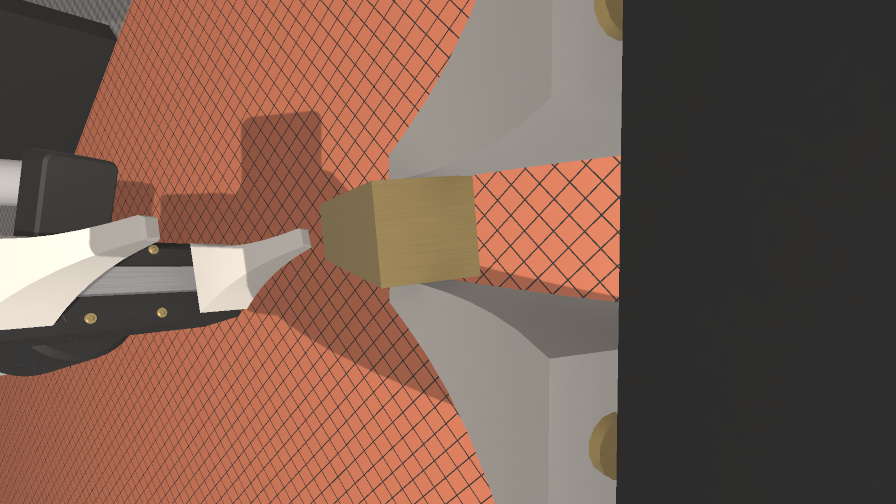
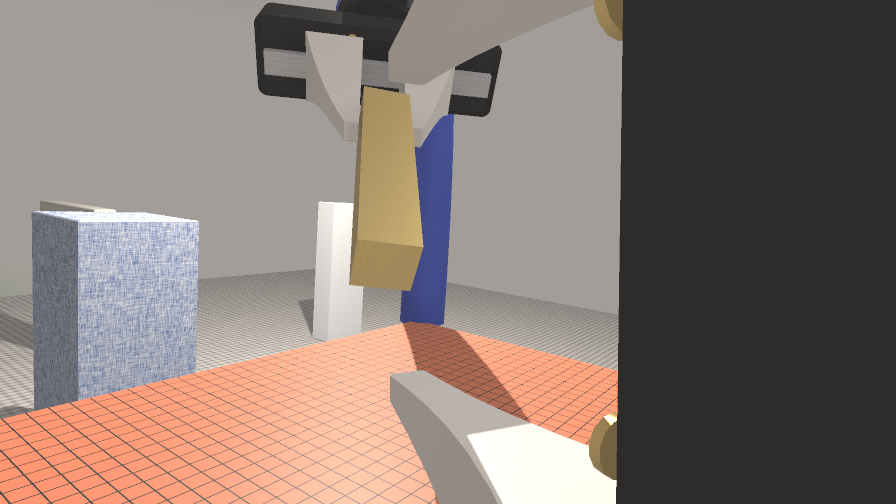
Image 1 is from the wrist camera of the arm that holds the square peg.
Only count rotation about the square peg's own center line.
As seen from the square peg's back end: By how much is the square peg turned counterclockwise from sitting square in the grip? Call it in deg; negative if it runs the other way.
5

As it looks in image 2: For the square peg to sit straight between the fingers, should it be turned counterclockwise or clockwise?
Counterclockwise

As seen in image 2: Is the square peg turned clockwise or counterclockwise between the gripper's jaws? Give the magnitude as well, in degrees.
Clockwise, 5 degrees

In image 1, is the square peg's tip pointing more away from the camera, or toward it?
Away
